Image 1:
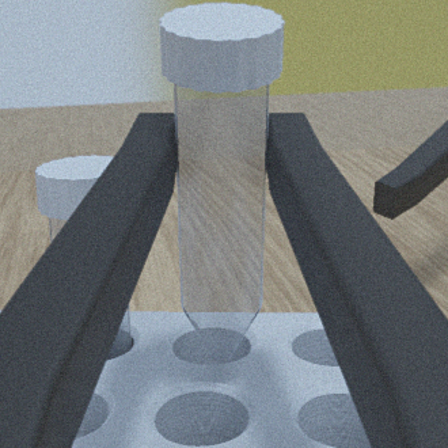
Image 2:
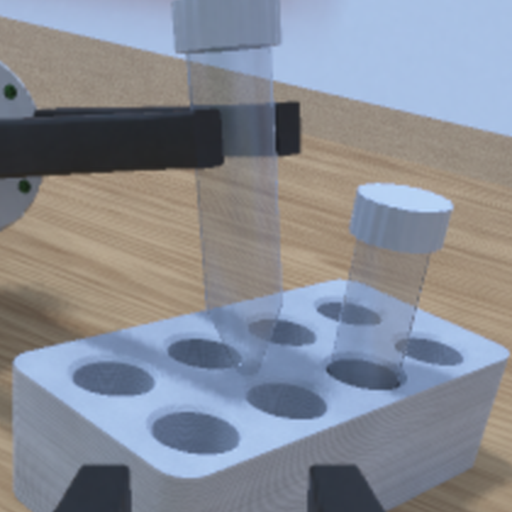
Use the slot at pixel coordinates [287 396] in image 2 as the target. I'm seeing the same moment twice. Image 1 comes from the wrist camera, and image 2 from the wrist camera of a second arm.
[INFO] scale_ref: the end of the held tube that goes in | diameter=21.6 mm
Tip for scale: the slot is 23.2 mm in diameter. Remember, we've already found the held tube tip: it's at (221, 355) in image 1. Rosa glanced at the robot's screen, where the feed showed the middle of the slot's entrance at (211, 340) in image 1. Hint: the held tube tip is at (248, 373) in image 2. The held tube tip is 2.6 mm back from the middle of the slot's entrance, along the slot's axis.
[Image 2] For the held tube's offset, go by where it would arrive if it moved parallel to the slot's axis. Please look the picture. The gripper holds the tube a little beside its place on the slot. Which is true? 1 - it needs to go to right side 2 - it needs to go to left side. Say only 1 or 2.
1
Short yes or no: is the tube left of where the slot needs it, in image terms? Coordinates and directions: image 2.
Yes
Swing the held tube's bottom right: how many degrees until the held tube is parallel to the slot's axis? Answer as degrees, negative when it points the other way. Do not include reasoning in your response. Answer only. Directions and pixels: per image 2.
-12
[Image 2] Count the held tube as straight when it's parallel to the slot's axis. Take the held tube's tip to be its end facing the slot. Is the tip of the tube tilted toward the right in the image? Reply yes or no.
yes
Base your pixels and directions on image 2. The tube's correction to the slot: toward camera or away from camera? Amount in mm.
Toward camera, 5 mm.
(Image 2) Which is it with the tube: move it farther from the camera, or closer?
Move it closer to the camera, 5 mm.
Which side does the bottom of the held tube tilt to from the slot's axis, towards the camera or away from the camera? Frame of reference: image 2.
Towards
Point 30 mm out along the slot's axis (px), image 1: (209, 244)
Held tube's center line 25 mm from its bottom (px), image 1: (221, 283)
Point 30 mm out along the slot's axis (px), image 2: (306, 297)
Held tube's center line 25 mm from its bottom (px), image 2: (243, 286)
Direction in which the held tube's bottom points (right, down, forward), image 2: [0.07, 0.91, 0.40]
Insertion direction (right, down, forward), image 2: [-0.12, 0.83, 0.54]
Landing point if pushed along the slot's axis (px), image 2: (247, 381)
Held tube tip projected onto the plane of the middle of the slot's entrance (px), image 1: (221, 364)
